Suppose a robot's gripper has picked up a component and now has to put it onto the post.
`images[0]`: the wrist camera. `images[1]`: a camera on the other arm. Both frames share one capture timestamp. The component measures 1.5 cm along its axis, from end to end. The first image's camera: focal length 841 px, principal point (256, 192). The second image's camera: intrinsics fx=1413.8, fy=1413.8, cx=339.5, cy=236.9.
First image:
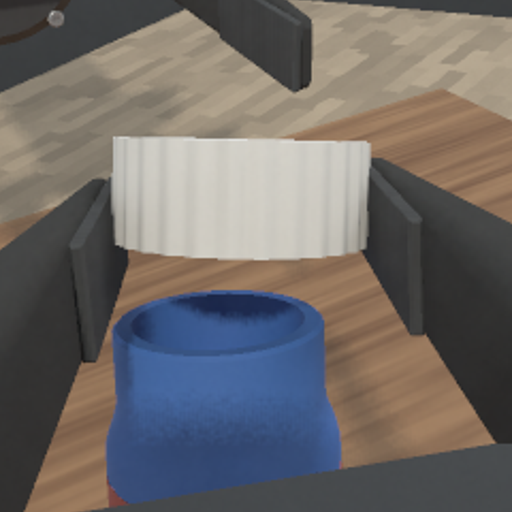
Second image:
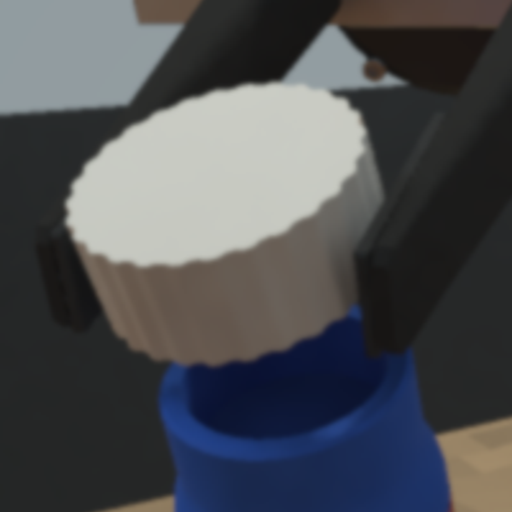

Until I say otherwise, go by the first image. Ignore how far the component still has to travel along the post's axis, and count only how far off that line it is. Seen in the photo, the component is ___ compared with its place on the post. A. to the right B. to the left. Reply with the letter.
A
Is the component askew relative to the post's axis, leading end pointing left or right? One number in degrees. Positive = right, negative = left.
-3.6
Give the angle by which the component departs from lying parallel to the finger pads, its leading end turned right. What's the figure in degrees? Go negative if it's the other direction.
-5.4
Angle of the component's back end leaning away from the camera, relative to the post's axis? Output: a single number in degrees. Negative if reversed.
+5.9
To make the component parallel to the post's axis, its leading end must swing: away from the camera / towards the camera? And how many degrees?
5.9° away
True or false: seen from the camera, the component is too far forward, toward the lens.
True
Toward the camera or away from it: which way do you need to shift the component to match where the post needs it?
Away
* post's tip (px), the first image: (218, 319)
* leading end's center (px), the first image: (239, 241)
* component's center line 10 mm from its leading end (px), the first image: (241, 172)
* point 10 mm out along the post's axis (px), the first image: (215, 255)
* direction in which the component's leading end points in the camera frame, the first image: [-0.02, 1.00, 0.07]
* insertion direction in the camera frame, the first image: [0.04, 0.98, 0.17]
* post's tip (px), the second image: (284, 370)
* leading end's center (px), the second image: (249, 264)
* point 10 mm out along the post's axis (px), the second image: (270, 305)
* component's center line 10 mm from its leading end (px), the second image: (225, 199)
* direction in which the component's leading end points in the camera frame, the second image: [0.24, 0.78, 0.57]
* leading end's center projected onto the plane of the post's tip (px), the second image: (268, 348)
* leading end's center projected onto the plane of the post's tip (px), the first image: (243, 327)
